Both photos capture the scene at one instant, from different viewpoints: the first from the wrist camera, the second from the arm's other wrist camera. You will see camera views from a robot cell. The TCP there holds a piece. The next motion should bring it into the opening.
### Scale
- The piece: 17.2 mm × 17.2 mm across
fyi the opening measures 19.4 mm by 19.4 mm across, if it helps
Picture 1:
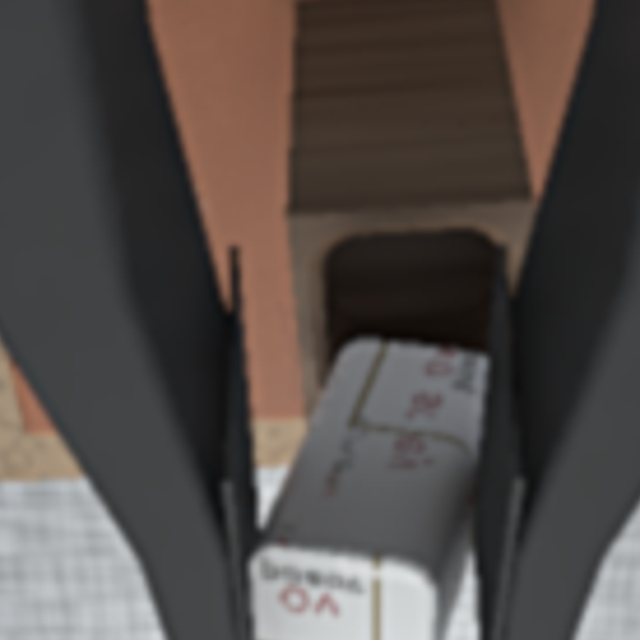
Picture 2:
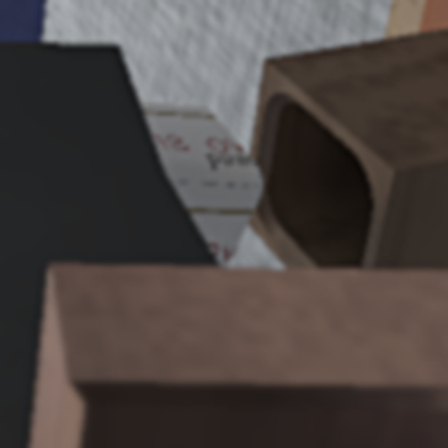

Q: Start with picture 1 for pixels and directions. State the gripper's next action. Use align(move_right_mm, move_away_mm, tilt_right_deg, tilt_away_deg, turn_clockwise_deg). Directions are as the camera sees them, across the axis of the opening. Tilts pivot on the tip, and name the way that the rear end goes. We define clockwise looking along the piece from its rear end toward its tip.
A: align(0.2, -4.6, 14, 1, -3)
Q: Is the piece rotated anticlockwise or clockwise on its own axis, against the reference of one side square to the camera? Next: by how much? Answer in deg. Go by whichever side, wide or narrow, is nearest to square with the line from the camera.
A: 16.3° anticlockwise
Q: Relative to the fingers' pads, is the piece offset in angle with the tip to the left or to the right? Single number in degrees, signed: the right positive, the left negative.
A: 14.1
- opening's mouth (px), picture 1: (414, 322)
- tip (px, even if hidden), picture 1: (419, 418)
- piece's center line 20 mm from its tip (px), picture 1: (376, 531)
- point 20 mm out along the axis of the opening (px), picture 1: (421, 425)
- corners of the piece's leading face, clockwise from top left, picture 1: (343, 339), (501, 358), (491, 492), (344, 472)
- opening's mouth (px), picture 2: (308, 196)
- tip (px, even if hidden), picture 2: (208, 189)
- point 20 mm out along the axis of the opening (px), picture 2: (165, 225)
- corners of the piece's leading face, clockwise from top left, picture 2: (199, 99), (268, 178), (218, 285), (156, 199)
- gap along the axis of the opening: 11.3 mm
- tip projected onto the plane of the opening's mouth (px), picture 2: (286, 174)
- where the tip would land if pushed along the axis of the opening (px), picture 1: (415, 360)
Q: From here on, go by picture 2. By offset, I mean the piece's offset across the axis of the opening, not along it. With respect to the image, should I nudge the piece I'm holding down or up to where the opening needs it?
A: down
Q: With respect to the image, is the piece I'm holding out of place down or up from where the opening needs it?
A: up
